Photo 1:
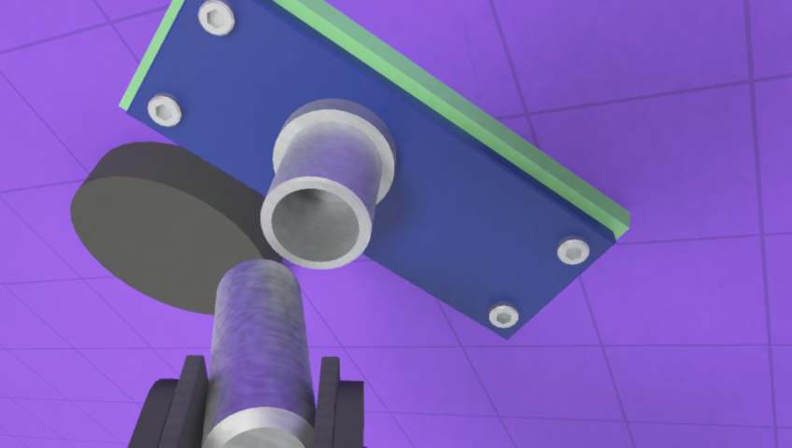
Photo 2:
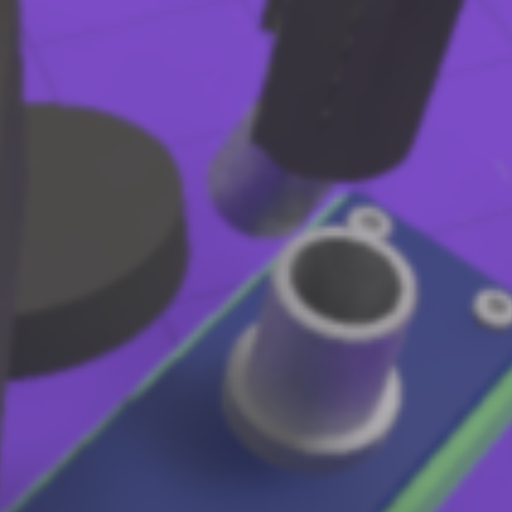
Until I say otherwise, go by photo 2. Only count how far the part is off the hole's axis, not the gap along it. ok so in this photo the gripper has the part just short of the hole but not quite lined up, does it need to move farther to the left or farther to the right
farther to the right

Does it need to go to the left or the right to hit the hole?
right

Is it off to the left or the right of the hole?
left

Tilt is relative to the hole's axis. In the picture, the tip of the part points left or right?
left

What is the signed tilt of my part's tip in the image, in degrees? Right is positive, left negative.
-13°

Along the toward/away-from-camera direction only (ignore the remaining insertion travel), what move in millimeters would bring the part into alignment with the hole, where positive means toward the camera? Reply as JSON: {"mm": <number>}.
{"mm": 6.5}

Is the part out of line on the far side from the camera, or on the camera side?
On the far side from the camera, 6.5 mm.

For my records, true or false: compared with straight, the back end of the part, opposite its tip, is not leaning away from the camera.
True

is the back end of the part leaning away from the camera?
no
